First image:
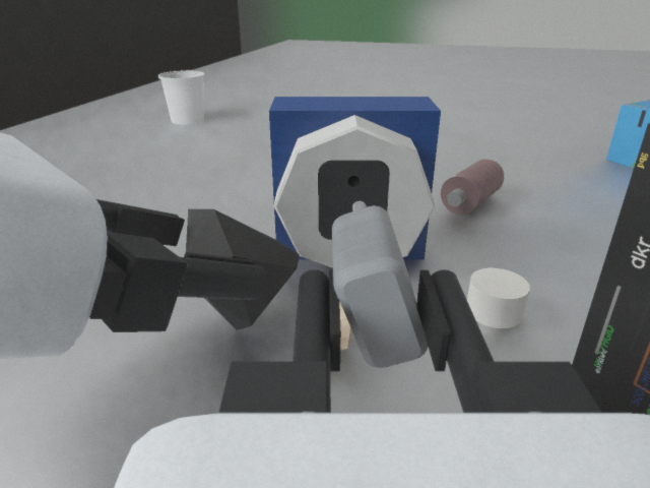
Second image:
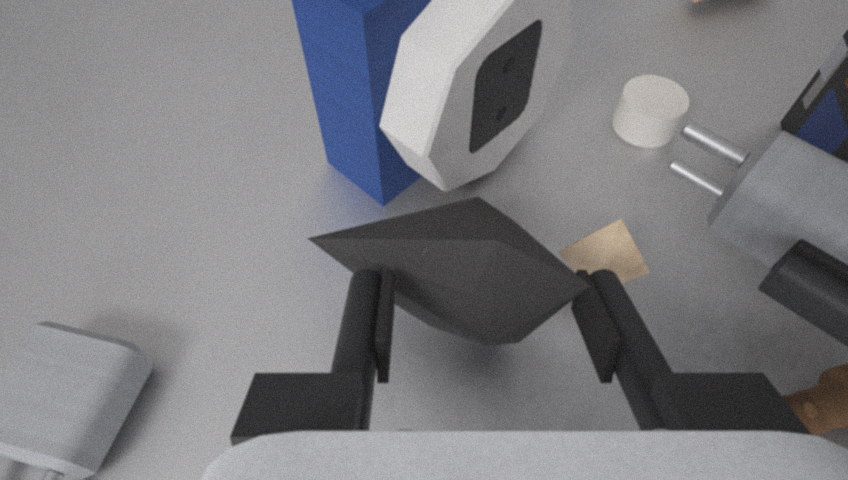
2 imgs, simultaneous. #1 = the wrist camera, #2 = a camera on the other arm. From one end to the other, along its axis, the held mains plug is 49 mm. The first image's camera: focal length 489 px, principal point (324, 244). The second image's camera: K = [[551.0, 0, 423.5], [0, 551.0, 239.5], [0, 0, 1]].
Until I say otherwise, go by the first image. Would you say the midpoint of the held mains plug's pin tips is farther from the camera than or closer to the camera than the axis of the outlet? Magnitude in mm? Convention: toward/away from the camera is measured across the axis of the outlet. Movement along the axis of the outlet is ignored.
12 mm closer

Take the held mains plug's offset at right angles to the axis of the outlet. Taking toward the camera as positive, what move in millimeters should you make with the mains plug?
-12 mm

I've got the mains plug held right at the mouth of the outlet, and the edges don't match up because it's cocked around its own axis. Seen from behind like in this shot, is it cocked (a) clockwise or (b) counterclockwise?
b

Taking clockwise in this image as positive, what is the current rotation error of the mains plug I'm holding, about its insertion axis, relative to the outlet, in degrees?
-20°

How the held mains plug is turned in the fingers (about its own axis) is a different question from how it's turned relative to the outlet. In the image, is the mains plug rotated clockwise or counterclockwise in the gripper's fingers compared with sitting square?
counterclockwise

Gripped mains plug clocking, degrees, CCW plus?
+20°
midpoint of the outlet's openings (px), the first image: (353, 201)
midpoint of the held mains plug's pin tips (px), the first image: (368, 231)
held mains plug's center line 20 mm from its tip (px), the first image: (373, 261)
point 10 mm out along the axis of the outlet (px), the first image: (354, 211)
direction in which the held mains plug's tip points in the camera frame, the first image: [0.00, -0.48, 0.88]
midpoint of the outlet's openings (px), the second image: (504, 90)
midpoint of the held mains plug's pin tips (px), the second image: (677, 147)
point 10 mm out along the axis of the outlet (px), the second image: (531, 106)
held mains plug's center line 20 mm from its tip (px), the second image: (753, 190)
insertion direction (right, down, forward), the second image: [-0.72, -0.58, 0.39]
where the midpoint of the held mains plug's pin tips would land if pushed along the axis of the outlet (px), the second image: (514, 54)
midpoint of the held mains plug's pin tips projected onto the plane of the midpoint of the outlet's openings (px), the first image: (358, 175)

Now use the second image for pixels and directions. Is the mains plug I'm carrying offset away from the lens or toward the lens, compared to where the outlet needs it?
It's offset toward the lens.

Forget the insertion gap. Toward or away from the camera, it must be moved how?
Away from the camera
